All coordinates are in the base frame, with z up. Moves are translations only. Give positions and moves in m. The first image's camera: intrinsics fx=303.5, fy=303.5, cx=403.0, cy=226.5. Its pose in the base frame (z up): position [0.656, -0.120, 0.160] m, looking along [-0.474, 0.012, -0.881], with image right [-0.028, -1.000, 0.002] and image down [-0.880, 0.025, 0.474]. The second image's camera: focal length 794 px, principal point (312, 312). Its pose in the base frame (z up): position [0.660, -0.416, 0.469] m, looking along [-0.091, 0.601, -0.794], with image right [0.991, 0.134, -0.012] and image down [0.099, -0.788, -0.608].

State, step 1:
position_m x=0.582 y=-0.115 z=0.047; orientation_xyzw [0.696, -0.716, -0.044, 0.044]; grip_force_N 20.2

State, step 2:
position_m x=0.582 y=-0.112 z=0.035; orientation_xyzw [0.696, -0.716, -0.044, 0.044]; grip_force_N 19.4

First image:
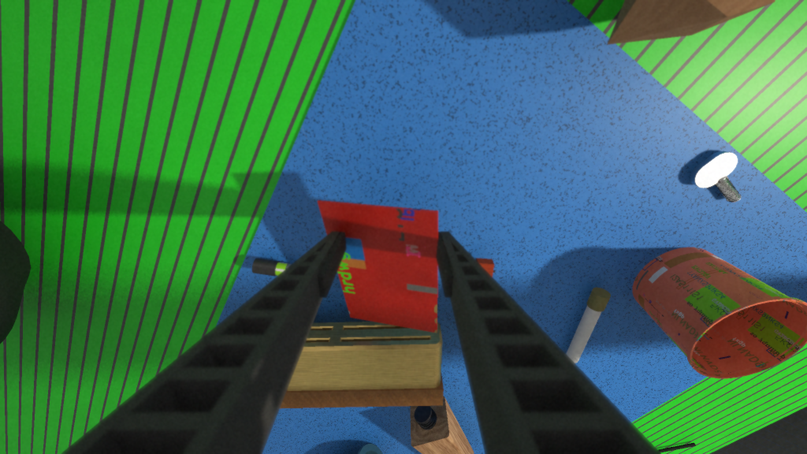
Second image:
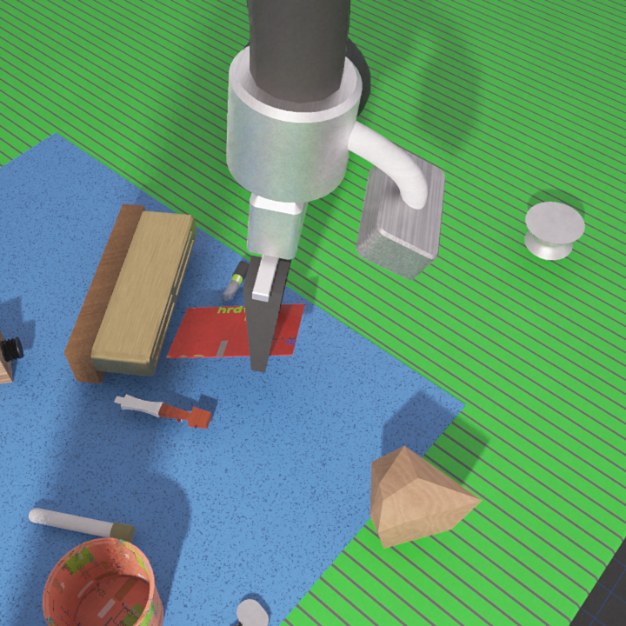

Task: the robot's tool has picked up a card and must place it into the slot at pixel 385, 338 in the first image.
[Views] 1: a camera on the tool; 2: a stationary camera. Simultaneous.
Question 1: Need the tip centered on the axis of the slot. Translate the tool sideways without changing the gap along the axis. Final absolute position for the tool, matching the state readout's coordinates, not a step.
x=0.582 y=-0.107 z=0.035
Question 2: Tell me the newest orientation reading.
[0.696, -0.716, -0.044, 0.044]
